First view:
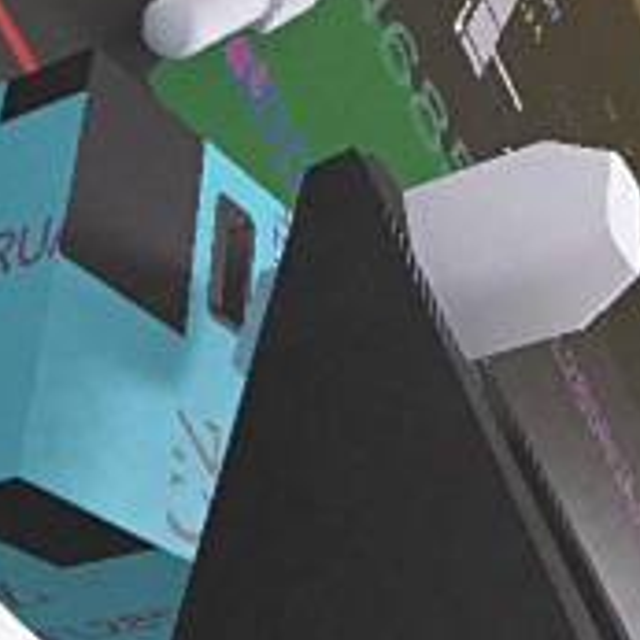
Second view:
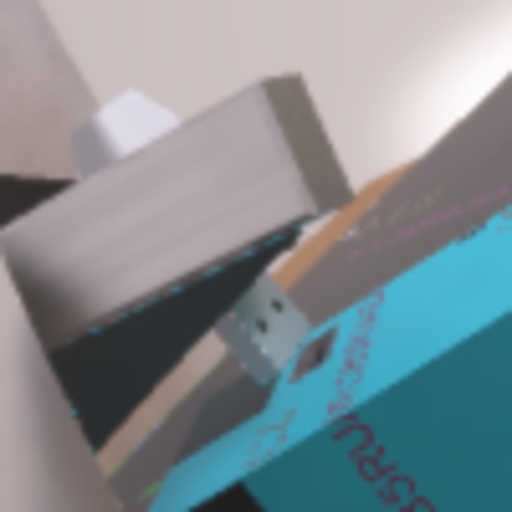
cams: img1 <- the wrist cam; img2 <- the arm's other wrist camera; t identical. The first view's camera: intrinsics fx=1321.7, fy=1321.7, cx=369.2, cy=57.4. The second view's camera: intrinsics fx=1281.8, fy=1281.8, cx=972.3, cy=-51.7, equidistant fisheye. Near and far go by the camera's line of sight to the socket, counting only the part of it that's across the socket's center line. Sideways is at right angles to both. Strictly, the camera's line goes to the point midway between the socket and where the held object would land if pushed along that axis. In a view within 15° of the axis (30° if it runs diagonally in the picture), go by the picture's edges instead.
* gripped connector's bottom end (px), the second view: [287, 356]
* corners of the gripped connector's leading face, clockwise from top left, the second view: [291, 340], [313, 326], [282, 373], [259, 387]
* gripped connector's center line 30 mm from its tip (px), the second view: [142, 171]
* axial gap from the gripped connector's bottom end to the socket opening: 3.8 mm
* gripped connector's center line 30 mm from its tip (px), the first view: [529, 242]
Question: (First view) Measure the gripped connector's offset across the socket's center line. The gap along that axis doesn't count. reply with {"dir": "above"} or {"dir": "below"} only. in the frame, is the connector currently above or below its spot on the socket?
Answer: {"dir": "below"}
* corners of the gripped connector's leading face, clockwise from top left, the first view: [257, 270], [283, 299], [256, 394], [228, 364]
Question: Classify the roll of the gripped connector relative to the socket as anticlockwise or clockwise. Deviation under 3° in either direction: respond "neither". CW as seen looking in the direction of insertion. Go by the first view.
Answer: clockwise
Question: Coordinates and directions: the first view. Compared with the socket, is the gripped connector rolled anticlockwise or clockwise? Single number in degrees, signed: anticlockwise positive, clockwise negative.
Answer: -16
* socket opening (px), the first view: [232, 264]
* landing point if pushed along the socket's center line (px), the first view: [225, 339]
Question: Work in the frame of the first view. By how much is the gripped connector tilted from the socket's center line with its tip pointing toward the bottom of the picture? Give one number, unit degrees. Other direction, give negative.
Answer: 2
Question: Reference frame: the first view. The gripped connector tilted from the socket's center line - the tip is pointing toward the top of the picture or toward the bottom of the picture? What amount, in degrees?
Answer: down, 2°
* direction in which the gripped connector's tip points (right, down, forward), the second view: [0.51, 0.82, 0.26]
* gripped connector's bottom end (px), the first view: [257, 330]
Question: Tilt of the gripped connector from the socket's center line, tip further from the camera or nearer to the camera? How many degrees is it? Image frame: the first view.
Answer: further, 3°
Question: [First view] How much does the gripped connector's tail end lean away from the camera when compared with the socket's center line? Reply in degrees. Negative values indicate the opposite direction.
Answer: -3
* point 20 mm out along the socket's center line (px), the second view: [228, 234]
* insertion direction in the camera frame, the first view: [-0.86, 0.32, 0.40]
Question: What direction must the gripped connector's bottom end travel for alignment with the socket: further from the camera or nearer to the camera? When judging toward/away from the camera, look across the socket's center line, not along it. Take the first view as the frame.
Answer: further
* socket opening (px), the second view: [314, 354]
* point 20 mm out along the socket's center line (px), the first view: [402, 211]
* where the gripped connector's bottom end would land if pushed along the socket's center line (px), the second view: [304, 379]
